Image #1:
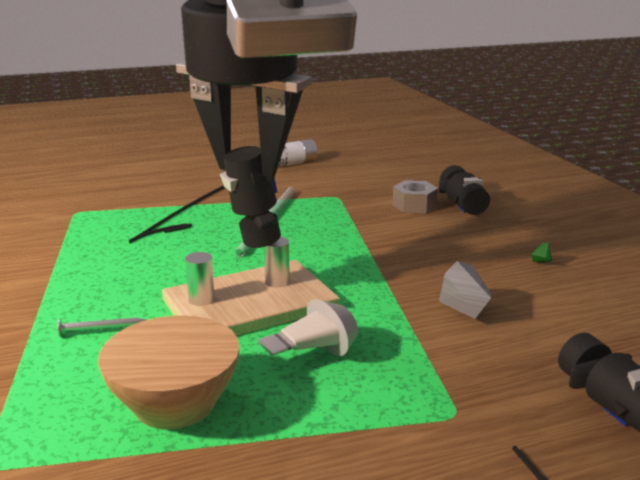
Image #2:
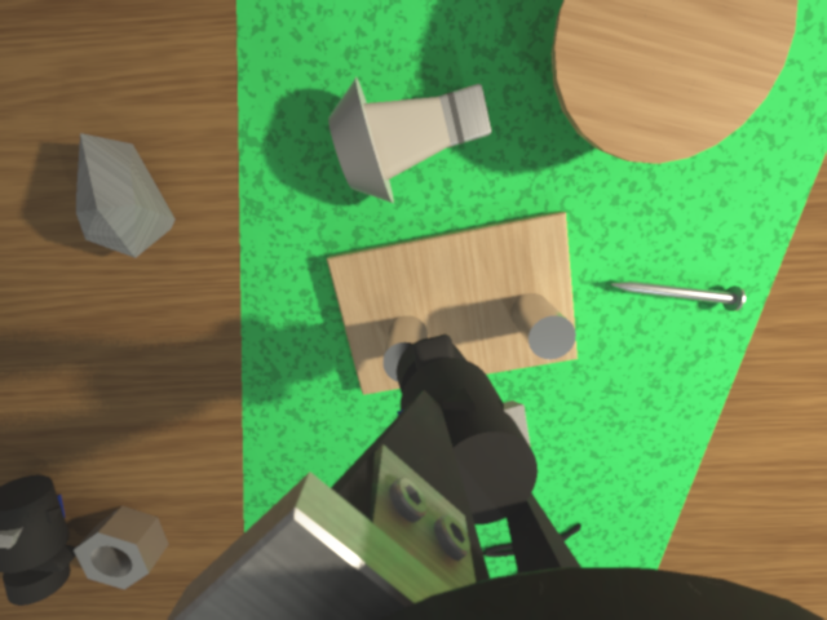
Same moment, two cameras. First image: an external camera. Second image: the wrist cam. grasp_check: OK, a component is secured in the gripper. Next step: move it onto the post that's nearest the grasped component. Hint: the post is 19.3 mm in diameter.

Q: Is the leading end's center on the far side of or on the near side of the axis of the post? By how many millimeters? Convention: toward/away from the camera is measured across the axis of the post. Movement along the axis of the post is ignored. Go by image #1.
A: near side, 0.7 mm
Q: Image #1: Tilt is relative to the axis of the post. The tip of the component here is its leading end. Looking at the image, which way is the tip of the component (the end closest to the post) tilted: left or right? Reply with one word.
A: right
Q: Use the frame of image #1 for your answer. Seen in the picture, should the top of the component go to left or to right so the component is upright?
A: right
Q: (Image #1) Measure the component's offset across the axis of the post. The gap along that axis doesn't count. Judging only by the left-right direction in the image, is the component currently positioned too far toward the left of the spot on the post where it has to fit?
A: Yes
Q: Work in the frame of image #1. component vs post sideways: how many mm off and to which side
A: 10.6 mm, left
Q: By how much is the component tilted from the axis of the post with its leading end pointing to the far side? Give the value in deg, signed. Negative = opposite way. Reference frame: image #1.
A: 5
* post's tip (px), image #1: (276, 241)
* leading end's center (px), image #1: (262, 238)
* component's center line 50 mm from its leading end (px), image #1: (248, 178)
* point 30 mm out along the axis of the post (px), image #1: (275, 204)
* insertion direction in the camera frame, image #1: [0.00, 0.91, 0.41]
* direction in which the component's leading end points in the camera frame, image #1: [0.16, 0.86, 0.49]
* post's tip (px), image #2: (405, 363)
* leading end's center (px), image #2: (430, 370)
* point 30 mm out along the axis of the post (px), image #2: (402, 400)
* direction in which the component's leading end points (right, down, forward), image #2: [-0.16, -0.26, 0.95]
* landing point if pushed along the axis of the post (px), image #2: (430, 366)
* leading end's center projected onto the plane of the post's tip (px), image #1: (262, 242)
